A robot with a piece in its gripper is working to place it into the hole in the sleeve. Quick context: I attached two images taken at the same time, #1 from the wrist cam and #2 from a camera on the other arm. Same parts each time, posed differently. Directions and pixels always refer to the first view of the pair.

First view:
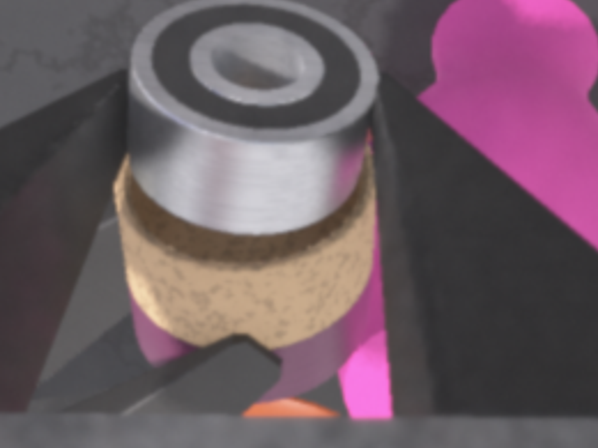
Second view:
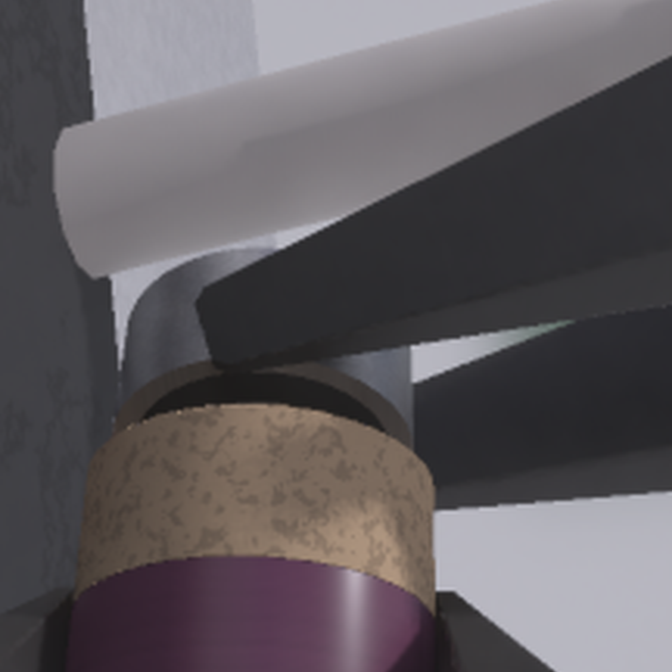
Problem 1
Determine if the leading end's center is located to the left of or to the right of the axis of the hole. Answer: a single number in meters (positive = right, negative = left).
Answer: 0.000
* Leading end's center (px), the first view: [245, 147]
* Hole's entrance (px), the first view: [246, 170]

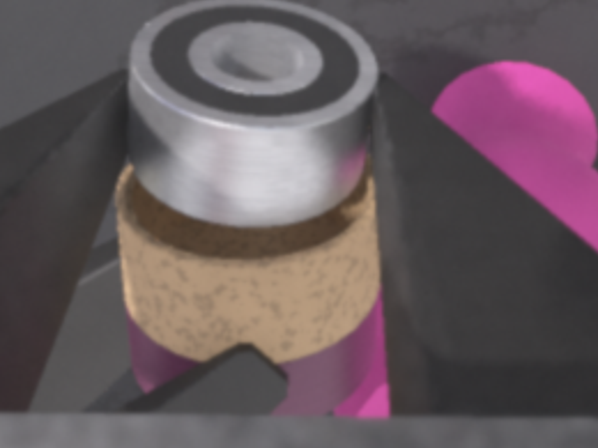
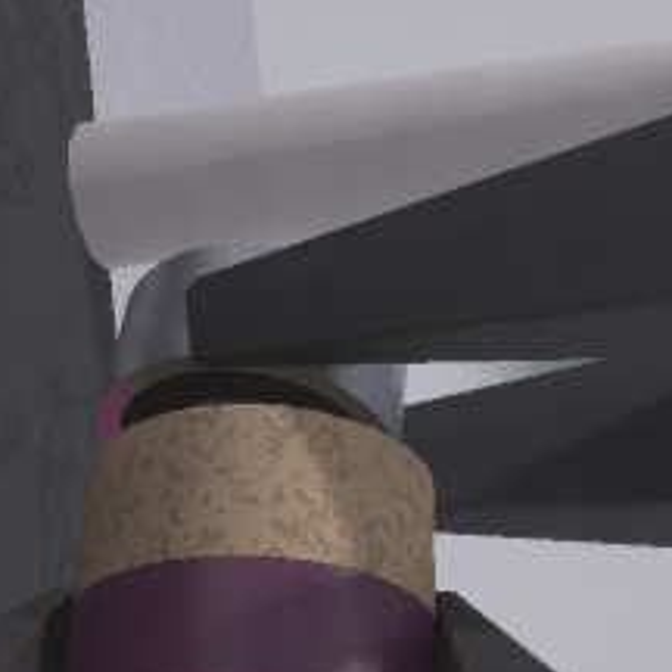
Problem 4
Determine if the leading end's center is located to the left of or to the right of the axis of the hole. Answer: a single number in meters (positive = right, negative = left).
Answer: 0.000
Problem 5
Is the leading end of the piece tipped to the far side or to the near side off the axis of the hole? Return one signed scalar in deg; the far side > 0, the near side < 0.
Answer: +6.0
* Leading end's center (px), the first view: [247, 146]
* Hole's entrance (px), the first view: [250, 181]

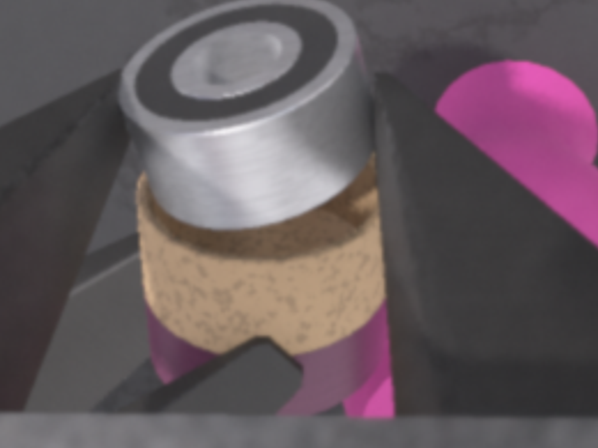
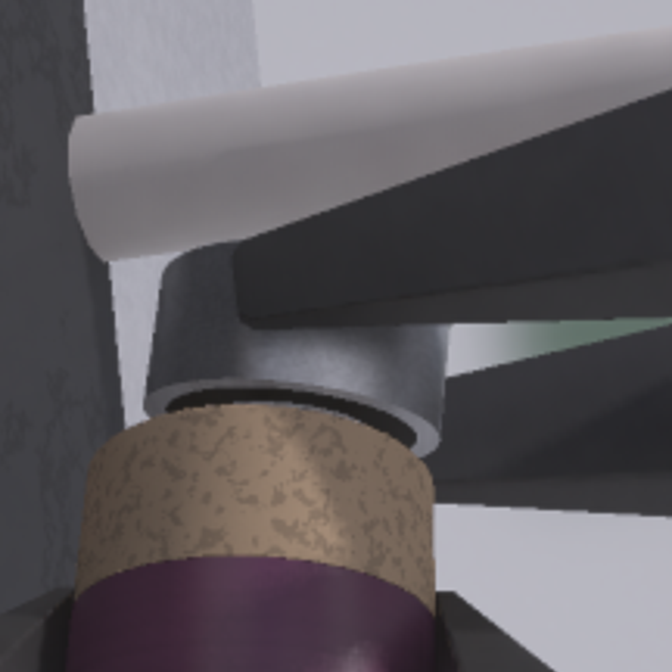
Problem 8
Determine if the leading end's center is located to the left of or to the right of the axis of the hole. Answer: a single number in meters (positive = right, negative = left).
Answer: 0.000
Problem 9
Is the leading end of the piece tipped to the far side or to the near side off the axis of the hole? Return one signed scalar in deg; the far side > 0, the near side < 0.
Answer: +4.5
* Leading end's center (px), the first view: [264, 146]
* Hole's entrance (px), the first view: [265, 181]
